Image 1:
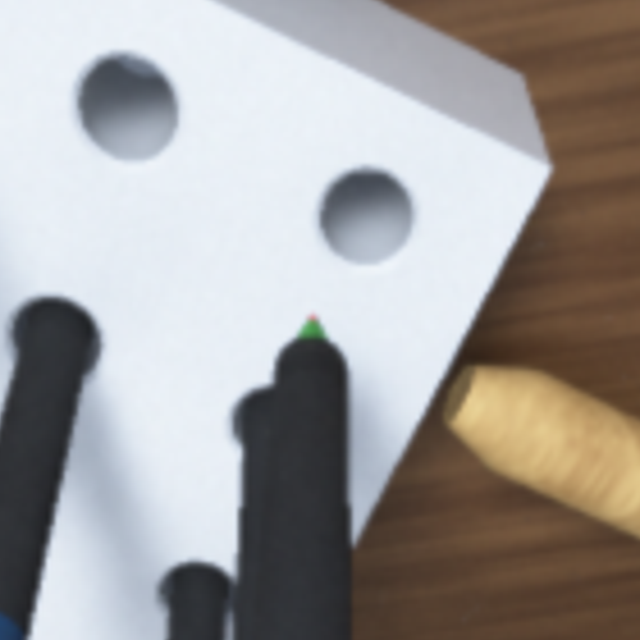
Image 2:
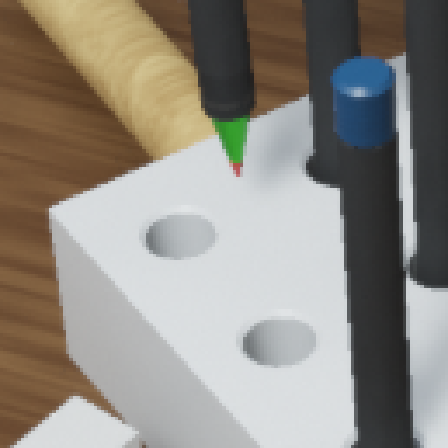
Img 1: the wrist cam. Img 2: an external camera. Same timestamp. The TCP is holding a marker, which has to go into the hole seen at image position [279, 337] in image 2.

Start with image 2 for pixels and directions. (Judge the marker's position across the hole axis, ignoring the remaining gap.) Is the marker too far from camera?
Yes
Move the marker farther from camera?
No
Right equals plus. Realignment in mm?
5 mm
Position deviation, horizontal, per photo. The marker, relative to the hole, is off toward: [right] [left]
Left
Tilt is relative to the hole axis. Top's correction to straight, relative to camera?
3.8° away from the camera.
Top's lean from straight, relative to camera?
3.8° toward the camera.
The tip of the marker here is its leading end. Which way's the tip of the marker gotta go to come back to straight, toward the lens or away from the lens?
Toward
